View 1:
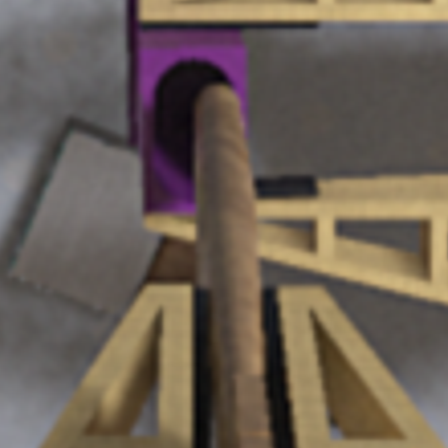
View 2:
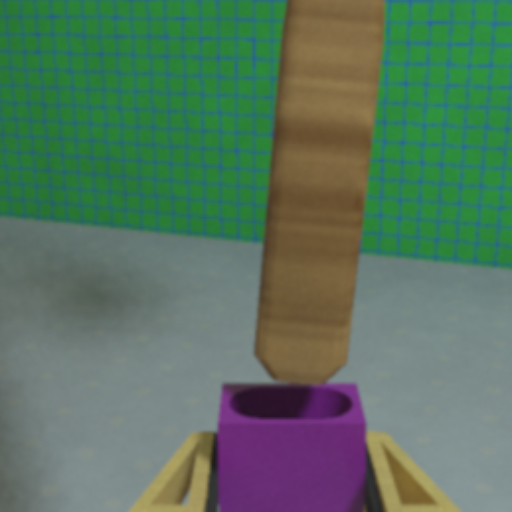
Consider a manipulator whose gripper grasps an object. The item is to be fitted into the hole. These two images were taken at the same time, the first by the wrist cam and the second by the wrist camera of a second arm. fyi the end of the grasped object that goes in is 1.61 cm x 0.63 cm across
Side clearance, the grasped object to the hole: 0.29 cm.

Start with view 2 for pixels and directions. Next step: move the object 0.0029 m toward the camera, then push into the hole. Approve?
Not yet. That move goes the wrong way. Swing the object's rear end 5° left and 3° toward the camera, pivoting on its leading end. Move the object 0.0029 m away from the camera. Then guide it straight in.
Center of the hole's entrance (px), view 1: (194, 131)
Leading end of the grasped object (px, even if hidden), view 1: (217, 135)
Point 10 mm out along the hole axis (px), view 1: (198, 152)
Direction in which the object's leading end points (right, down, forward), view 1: [0.01, -0.04, 1.00]
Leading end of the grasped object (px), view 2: (298, 379)
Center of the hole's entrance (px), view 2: (290, 402)
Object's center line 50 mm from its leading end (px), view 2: (327, 87)
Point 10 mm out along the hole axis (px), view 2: (291, 350)
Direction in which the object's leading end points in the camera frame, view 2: [-0.09, 0.98, 0.19]
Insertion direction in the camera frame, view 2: [0.00, 0.97, 0.24]
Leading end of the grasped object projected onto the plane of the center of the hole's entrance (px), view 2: (297, 410)
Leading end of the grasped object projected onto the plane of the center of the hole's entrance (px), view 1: (214, 123)
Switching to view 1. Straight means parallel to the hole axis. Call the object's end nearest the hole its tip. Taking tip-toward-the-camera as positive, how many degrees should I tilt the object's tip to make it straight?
5 degrees
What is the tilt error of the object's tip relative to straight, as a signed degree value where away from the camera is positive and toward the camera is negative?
+5°
